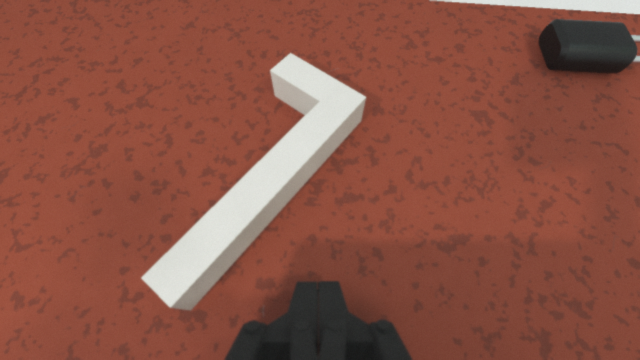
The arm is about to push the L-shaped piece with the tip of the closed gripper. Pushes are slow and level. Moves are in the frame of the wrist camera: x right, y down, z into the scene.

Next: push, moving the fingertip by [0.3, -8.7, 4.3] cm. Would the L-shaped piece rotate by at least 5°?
Yes.

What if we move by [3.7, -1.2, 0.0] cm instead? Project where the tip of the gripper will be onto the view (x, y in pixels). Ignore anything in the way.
[408, 267]

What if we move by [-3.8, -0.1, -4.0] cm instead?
[177, 350]

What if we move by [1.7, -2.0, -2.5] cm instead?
[369, 263]
